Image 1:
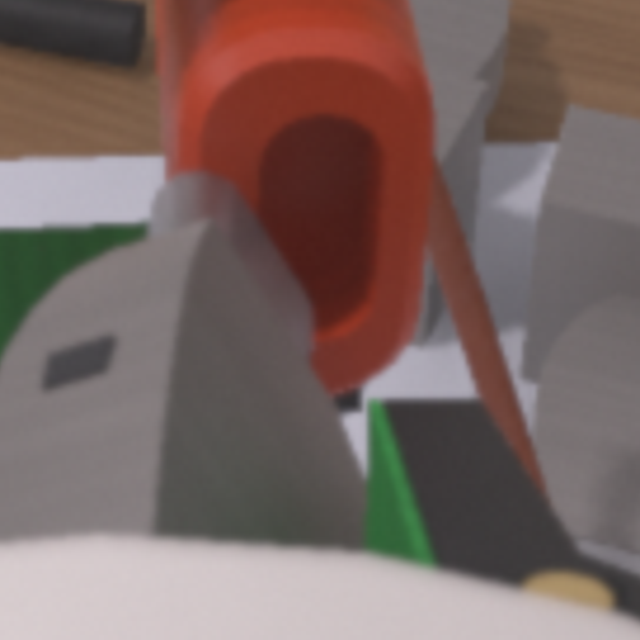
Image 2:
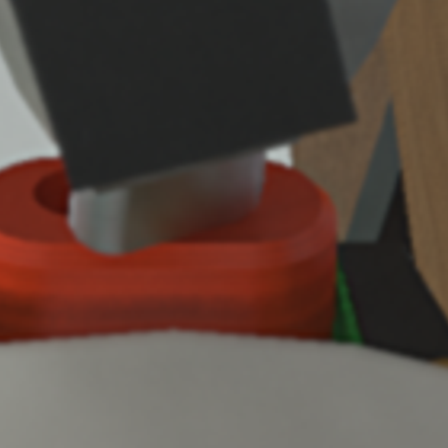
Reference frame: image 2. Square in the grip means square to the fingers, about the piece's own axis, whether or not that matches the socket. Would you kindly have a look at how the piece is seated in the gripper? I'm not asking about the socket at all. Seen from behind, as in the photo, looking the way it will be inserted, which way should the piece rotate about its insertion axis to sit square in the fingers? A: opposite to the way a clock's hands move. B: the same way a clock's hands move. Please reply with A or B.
B
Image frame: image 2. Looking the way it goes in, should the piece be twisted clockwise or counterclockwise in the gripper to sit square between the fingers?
It should be twisted clockwise in the gripper.
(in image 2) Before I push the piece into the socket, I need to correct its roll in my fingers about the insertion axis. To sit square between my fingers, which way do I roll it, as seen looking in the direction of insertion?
Clockwise
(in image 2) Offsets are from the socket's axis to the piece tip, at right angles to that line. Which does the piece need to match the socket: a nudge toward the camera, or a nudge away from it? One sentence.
It needs a nudge away from the camera.
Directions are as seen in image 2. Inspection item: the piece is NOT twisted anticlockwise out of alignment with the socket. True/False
False
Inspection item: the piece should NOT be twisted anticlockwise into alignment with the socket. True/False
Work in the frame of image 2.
True
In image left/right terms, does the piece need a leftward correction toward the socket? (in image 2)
Yes
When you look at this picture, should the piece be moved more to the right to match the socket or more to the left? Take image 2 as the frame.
left
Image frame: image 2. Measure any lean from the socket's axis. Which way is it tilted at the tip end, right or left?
left
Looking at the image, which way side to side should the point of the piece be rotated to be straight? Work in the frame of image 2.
Right
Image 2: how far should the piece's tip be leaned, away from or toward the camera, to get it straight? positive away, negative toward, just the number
-8°
